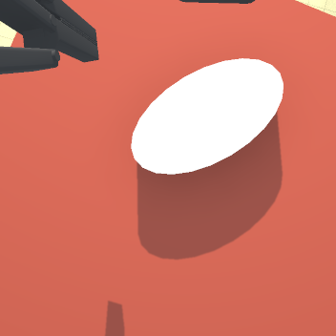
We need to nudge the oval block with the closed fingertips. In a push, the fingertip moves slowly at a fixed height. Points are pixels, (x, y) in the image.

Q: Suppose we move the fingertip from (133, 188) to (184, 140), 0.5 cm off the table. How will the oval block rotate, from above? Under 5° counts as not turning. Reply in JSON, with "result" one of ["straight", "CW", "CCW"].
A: {"result": "straight"}
